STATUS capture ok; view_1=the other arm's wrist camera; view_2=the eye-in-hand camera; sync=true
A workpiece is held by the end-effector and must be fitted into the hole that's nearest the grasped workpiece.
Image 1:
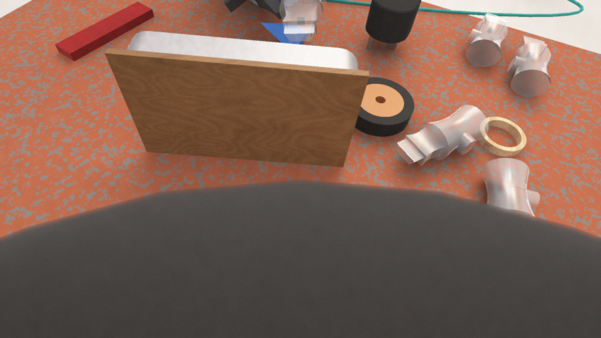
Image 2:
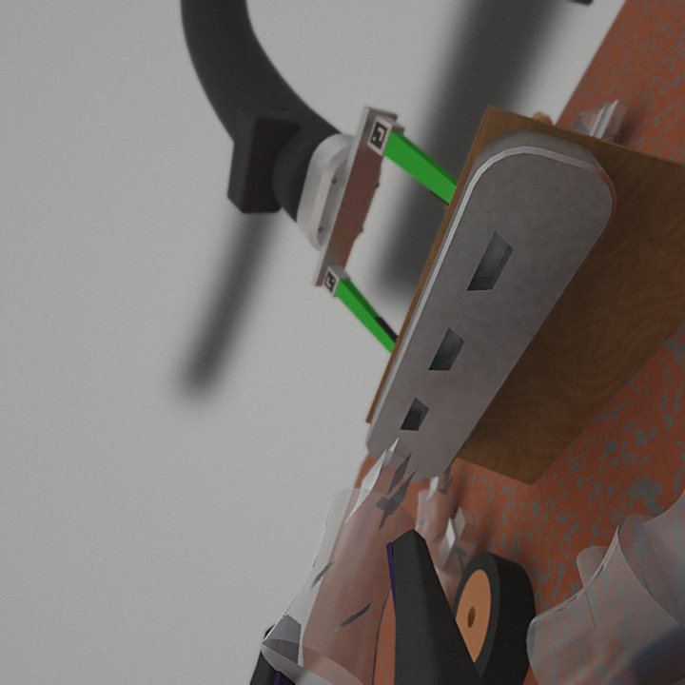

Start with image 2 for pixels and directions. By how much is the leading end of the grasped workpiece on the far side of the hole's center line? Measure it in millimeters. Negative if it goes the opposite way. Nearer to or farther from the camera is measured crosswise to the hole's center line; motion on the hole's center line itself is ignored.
-1.2
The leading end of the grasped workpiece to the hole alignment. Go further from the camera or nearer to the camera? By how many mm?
1.2 mm further
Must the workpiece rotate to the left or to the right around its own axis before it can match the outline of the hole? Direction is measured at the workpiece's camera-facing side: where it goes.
Left
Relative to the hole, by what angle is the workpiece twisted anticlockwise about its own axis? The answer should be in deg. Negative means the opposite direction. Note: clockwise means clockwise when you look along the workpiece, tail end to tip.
-8
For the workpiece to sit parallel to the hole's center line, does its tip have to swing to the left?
Yes
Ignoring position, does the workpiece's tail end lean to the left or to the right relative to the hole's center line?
Left
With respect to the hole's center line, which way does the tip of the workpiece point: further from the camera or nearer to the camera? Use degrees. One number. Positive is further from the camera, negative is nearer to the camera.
1
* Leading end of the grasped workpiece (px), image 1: [299, 37]
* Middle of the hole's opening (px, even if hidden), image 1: [298, 63]
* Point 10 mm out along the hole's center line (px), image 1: [299, 52]
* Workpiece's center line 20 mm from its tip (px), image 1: [300, 15]
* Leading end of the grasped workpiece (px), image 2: [396, 454]
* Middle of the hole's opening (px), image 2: [415, 417]
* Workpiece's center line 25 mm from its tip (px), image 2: [371, 520]
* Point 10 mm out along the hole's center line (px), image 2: [410, 437]
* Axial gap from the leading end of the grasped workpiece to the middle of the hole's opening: 19.8 mm
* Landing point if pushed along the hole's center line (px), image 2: [406, 412]
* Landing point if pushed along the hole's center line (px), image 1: [297, 58]
